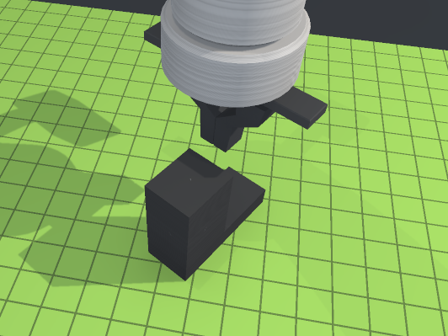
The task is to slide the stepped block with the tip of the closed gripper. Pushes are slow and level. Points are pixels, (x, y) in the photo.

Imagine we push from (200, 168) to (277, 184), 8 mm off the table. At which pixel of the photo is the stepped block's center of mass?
(195, 214)

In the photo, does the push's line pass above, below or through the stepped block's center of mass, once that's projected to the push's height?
Above it

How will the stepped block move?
It slides, and turns clockwise by about 30° (seen from above).
